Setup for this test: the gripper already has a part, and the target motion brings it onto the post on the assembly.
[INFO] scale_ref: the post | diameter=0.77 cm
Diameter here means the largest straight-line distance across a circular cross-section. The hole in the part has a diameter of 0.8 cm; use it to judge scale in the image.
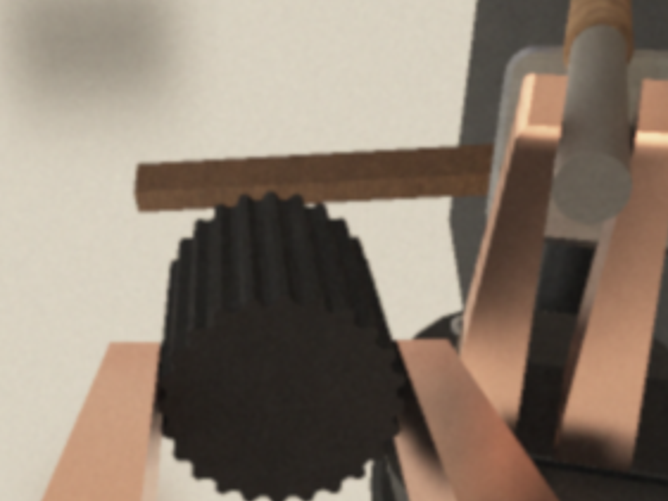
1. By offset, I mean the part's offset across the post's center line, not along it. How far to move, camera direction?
17.0 mm toward the camera.

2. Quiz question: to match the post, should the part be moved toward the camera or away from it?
Toward it

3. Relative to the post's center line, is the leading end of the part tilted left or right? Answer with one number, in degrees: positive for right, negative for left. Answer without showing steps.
-18

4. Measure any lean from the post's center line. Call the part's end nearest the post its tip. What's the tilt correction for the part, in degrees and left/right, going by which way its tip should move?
18° right

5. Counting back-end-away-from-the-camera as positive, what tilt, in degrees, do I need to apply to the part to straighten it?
6 degrees

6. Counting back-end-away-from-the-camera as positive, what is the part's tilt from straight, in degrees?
-6 degrees

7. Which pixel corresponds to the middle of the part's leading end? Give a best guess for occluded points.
(268, 286)

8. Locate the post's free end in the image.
(591, 189)

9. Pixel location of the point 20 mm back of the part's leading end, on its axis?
(278, 384)

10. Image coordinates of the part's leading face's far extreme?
(248, 365)

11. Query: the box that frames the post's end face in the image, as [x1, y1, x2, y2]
[551, 152, 631, 223]

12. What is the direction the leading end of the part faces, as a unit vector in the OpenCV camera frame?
[0.01, -0.51, 0.86]

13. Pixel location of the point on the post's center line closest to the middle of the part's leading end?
(589, 233)

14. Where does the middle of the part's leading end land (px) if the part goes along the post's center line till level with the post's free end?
(295, 244)

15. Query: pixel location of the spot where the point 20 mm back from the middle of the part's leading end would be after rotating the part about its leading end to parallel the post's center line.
(208, 382)
